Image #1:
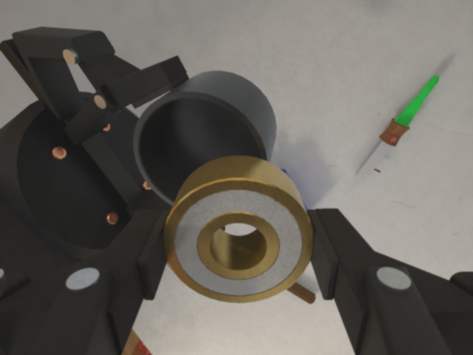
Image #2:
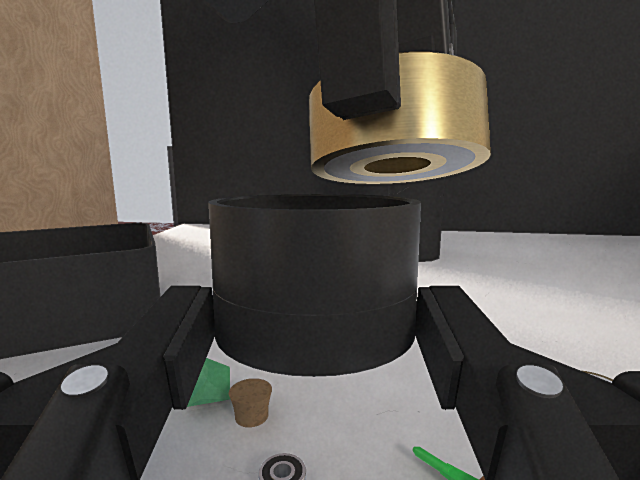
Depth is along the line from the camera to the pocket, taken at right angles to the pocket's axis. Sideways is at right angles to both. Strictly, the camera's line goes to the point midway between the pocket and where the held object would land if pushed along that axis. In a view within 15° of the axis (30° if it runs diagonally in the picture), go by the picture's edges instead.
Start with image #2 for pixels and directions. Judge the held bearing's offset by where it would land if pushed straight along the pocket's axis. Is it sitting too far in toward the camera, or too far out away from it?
Too far out away from it
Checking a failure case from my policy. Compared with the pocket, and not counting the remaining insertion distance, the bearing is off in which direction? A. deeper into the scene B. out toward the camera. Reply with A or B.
A
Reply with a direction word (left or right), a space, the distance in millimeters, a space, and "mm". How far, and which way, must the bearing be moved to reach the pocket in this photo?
left 14.9 mm
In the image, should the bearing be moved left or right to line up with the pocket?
Left
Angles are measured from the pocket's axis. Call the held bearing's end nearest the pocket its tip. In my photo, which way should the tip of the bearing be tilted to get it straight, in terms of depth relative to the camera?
Away from the camera
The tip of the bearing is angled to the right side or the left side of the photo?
It is angled to the right side.
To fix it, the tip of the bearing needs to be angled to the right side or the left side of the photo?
It needs to be angled to the left side.
